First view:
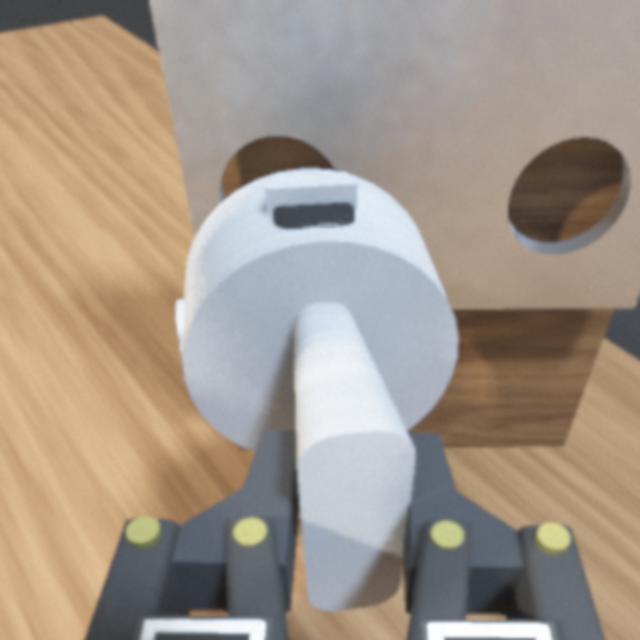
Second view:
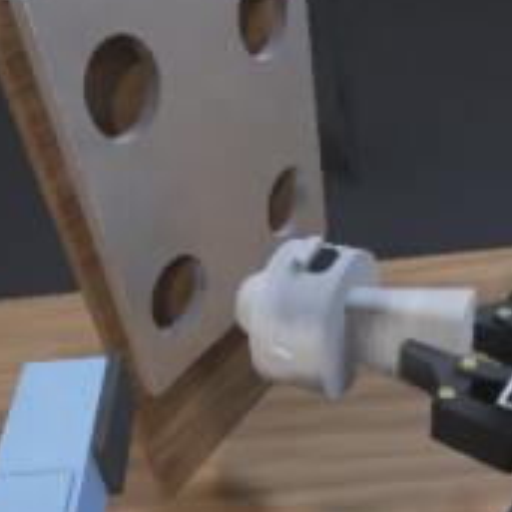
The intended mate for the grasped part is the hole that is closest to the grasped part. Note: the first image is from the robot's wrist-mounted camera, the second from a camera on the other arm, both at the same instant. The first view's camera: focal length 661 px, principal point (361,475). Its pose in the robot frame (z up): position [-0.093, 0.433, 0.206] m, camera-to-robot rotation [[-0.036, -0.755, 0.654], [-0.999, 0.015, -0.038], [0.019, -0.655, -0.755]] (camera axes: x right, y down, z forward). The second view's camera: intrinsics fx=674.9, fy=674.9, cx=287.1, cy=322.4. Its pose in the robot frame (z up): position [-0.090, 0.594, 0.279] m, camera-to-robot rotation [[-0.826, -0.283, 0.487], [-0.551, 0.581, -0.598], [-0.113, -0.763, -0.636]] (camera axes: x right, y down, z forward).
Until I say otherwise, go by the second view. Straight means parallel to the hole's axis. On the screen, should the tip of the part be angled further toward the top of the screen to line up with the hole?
Yes

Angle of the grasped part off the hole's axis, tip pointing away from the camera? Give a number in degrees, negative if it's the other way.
-5

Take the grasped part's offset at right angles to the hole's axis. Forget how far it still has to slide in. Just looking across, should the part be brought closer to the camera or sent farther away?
closer
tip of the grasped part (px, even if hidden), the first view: (302,252)
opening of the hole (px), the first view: (282,199)
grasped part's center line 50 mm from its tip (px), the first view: (328,389)
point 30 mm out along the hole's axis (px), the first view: (277,258)
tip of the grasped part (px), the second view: (249,301)
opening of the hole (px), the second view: (180,294)
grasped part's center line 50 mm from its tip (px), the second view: (369,329)
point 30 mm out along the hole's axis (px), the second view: (238,315)
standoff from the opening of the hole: 30.7 mm
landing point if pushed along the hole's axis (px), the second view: (189,281)
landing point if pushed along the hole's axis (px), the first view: (305,192)
